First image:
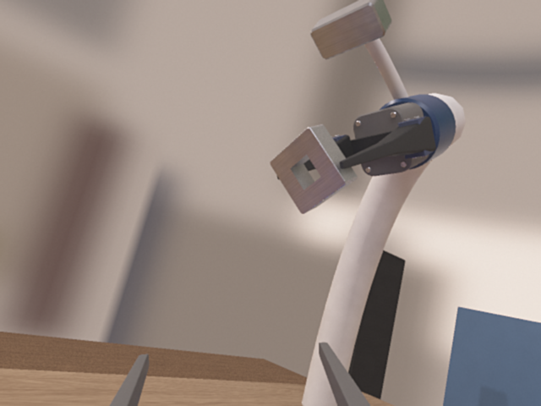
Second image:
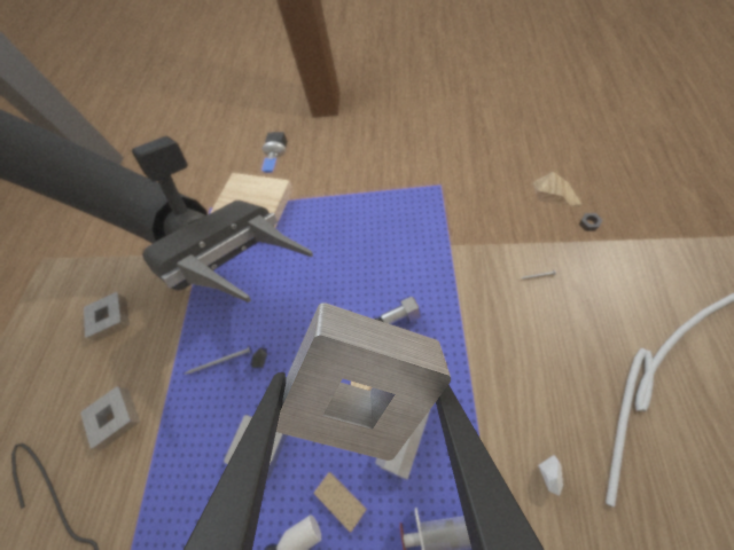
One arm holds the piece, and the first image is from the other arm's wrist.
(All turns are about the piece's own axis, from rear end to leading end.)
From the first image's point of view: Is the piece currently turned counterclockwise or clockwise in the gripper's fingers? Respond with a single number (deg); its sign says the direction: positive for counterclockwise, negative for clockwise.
24
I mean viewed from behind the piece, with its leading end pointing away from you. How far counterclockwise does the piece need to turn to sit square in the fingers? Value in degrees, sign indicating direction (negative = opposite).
24
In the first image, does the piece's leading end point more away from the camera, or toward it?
Toward
